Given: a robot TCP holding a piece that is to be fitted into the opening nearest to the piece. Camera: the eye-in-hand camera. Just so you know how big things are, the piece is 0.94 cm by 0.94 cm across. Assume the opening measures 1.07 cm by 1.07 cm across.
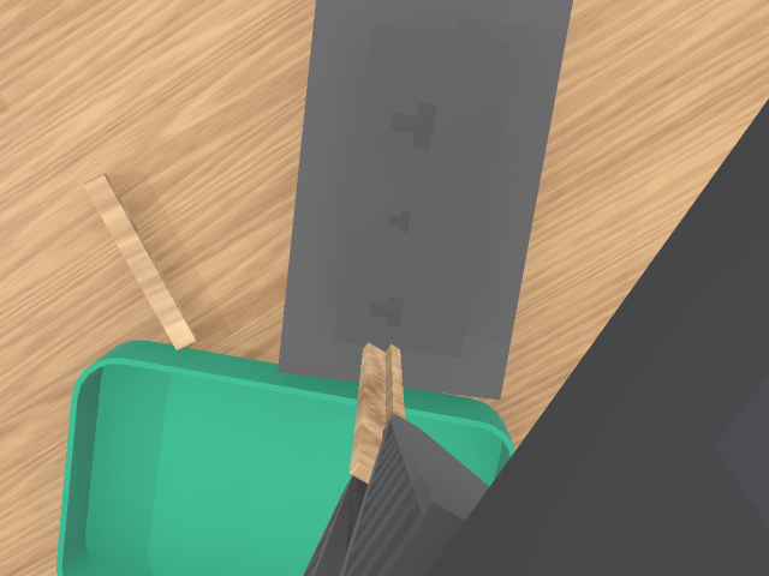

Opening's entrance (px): x=386, y=311

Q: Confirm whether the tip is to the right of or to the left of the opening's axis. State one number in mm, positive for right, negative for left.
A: -2.4

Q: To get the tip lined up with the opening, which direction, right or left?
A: Right

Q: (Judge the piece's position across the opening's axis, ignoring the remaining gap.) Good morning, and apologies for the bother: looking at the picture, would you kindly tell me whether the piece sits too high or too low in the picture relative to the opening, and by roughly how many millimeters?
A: Too low, by 2.3 mm

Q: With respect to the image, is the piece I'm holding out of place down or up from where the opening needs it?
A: down
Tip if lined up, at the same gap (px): x=386, y=346
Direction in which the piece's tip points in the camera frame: [0.00, -0.22, 0.98]
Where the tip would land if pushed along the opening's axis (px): x=379, y=317

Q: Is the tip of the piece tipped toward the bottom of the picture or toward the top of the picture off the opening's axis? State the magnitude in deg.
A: 0.0°
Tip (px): x=378, y=353

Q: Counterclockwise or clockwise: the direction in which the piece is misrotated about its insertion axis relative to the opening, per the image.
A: clockwise
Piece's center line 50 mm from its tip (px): x=376, y=422
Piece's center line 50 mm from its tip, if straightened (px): x=376, y=422
